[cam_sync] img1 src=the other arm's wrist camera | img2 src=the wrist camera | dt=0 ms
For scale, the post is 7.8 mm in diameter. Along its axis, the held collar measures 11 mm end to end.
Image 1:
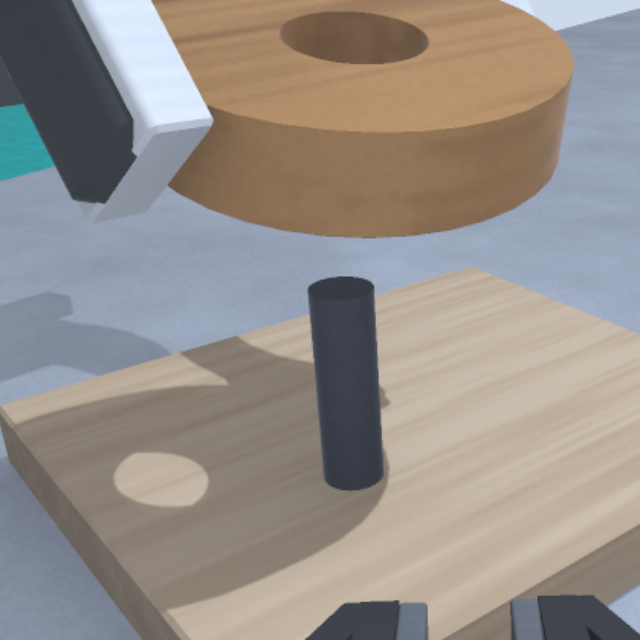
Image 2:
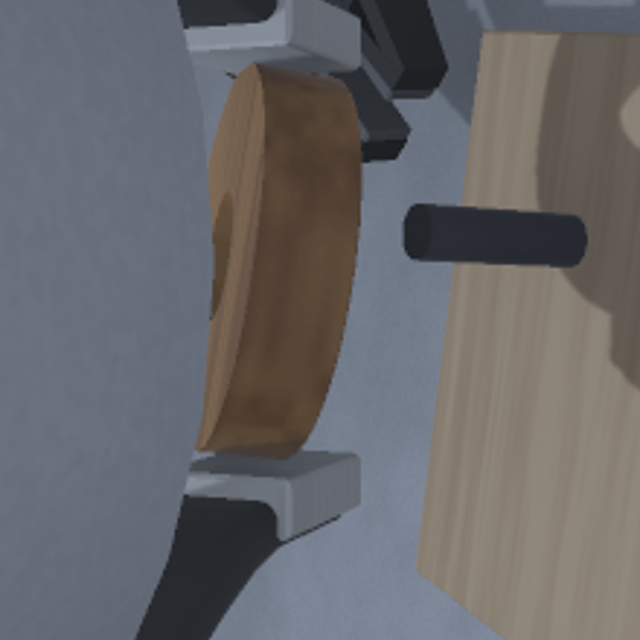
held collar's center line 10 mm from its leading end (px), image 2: [227, 256]
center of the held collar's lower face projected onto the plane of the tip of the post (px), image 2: [423, 272]
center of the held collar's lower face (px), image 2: [306, 267]
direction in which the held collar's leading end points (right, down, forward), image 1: [-0.10, 0.79, 0.61]
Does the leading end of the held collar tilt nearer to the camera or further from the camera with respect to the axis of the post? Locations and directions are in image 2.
nearer
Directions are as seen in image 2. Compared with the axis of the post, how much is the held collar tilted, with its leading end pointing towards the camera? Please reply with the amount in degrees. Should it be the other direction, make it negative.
13
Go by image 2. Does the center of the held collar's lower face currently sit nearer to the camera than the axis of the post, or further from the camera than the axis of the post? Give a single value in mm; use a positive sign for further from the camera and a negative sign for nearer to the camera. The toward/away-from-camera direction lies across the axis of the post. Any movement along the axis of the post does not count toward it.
-2.3
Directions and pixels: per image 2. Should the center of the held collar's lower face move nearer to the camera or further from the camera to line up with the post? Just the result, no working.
further
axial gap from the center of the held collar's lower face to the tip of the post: 17.4 mm
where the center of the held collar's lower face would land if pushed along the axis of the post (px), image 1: [361, 271]
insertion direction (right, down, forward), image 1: [0.00, 0.91, 0.42]
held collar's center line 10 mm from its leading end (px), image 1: [354, 46]
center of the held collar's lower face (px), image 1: [353, 131]
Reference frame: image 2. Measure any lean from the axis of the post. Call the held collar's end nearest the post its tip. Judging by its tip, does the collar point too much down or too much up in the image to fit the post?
down
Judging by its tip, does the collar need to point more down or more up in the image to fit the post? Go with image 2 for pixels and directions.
up
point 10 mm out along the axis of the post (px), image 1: [335, 206]
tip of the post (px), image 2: [416, 231]
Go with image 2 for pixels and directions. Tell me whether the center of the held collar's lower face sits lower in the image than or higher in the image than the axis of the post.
lower
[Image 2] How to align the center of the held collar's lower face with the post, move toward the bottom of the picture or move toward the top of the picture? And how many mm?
5.4 mm up
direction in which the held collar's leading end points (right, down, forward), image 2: [0.94, 0.14, 0.30]
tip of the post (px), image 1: [340, 288]
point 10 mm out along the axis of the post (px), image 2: [351, 228]
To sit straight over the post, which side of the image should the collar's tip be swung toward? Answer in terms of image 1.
Right
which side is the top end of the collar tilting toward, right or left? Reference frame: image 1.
right
